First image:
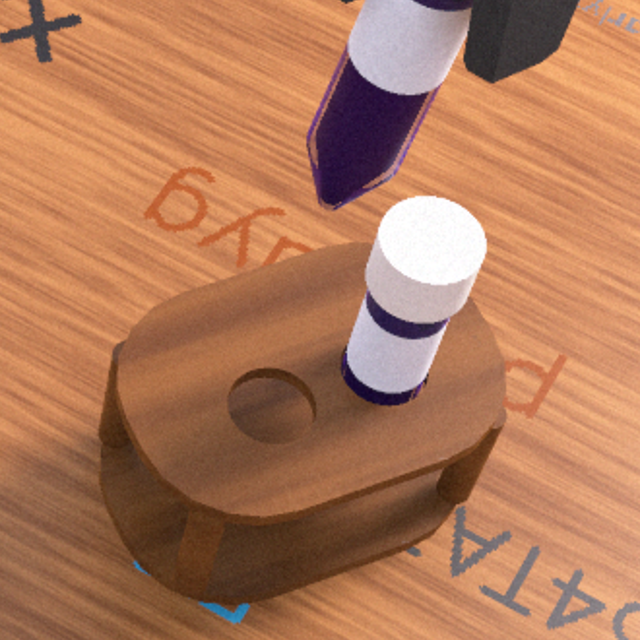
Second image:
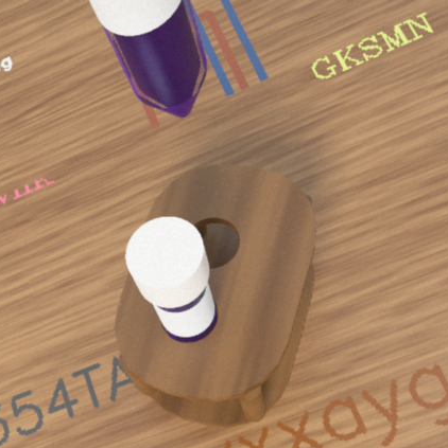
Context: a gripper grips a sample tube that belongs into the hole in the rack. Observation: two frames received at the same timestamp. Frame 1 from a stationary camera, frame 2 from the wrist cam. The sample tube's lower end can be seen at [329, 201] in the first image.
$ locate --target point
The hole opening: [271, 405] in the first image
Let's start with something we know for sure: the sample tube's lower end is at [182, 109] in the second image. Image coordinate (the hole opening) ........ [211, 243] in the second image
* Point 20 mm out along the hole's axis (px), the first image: [296, 325]
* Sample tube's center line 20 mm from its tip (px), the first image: [380, 93]
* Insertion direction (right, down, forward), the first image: [-0.03, 0.50, 0.86]
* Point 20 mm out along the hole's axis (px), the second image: [199, 195]
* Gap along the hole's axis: 46 mm
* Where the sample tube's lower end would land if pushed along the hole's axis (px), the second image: [214, 242]
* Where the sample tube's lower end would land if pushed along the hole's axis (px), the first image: [268, 402]
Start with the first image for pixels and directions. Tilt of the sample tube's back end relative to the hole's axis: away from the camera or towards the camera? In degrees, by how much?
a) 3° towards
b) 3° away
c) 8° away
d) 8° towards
b
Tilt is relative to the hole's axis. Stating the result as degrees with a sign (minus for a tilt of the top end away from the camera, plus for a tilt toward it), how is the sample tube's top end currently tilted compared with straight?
-3°
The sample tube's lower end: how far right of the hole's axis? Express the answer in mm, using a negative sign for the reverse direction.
-1
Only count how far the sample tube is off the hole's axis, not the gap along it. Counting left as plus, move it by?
-1 mm
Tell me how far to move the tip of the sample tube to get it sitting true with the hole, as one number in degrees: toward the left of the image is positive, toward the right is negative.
-5°
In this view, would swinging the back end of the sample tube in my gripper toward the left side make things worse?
No
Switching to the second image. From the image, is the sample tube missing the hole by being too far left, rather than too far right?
No
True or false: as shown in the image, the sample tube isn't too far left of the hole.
True
